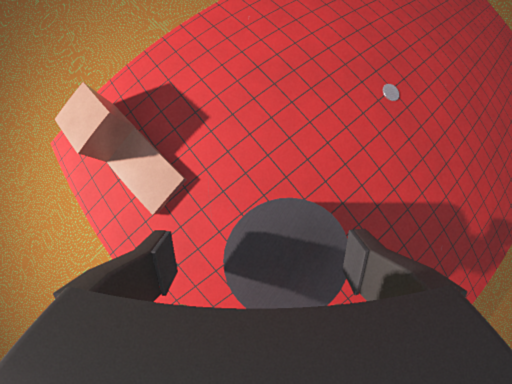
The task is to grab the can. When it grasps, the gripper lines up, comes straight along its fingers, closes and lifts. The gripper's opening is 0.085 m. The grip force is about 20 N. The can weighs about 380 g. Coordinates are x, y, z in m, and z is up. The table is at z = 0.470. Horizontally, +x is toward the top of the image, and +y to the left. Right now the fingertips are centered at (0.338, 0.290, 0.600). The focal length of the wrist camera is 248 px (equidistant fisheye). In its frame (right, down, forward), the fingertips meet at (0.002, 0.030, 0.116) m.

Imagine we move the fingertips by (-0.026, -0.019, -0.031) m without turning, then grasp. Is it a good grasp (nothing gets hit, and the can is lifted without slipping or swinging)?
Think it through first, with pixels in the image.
Open fingertips: (222, 284) and (354, 279)
Their height above the table: 0.099 m
Way in: clear.
The fingers overlap it by 0.016 m from their tips.
Width at the pads: 0.072 m
Once gripped, the pads press on it about 10° from head-on.
Weight: about 380 g
Center of mass: (280, 247)
The pads can hold that.
Answer: Yes

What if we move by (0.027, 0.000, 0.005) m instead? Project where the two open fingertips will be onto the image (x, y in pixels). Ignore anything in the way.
(171, 197) and (349, 196)

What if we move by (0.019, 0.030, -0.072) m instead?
(169, 210) and (276, 210)

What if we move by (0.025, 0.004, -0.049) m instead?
(192, 203) and (315, 203)
